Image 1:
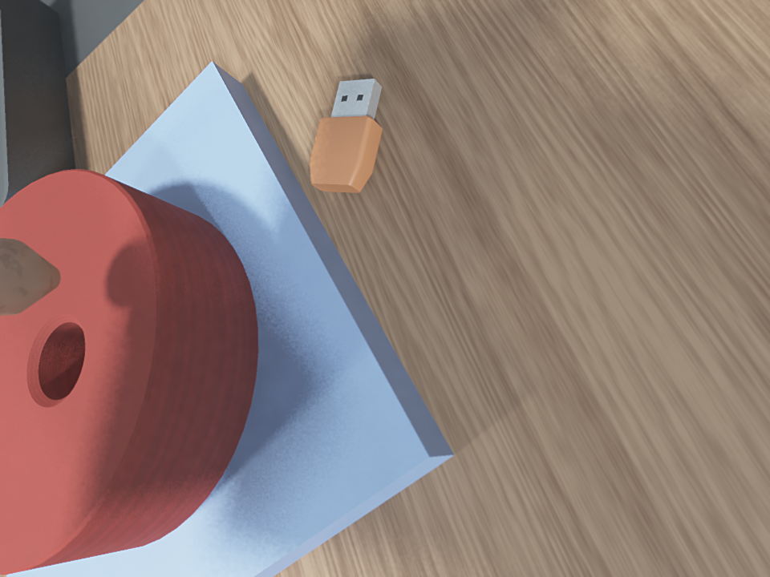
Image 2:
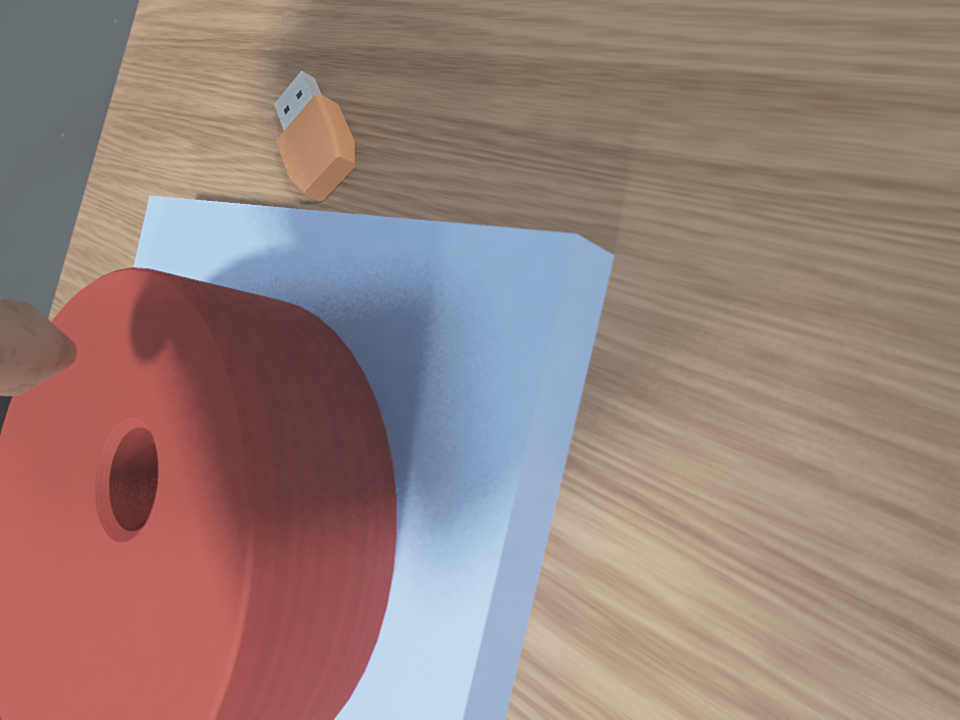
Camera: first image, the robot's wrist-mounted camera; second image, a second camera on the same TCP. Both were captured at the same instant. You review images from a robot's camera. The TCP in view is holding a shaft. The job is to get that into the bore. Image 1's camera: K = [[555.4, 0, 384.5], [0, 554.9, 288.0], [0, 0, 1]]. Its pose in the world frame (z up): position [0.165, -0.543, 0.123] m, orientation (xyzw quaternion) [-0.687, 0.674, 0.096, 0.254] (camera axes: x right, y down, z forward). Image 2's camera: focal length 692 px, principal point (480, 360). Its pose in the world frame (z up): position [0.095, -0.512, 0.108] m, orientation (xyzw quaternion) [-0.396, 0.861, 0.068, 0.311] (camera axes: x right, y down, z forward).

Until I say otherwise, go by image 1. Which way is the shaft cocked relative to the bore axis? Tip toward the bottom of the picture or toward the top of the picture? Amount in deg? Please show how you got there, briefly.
Tip at (51, 277)
10 mm back along its center line: (5, 276)
If it were straight, that would be at (1, 265)
The difference has a component of 10.6 px toward the bottom of the picture
At about 5.2 px/mm, that's 10.6 / 5.2 = 2.0 mm
Its rear end leans asin(2.0 / 10) = 12° that way, so its tip points toward the top of the picture
So: Up, 12°
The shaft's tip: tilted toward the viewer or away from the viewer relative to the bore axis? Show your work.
If it were straight, the shaft would be seen about 61° from end-on
It's seen about 50° from end-on
Its rear end leans 61 - 50 = 11° toward the viewer, so its tip points away from the viewer
So: Away
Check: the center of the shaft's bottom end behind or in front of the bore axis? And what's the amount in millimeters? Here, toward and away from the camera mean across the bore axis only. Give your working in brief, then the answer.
Image 1: tip at (51, 277), bore at (55, 359)
Image 2: tip at (66, 353), bore at (125, 478)
Let g be the gap along the axis, d the offset away from image 1's camera, and s the offset downward in image 1
s ≈ -17.5 mm
In image 1 it looks 3.9 mm out along the axis: 0.86 g + 0.51 d + 0.03 s = 3.9
In image 2 it looks -20.8 mm across the axis (down is positive): 0.51 d + 0.86 s = -20.8
Solving: g = 11.8 mm, d = -11.3 mm
So: In front, 11.3 mm
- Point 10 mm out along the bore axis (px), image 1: (10, 354)
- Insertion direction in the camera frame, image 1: [0.47, 0.22, 0.85]
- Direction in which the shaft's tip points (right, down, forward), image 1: [0.32, 0.00, 0.95]
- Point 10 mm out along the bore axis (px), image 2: (64, 479)
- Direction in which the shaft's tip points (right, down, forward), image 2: [0.35, 0.08, 0.93]
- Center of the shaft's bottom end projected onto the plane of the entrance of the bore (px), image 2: (136, 362)
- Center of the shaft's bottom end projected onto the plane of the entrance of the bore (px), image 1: (103, 290)
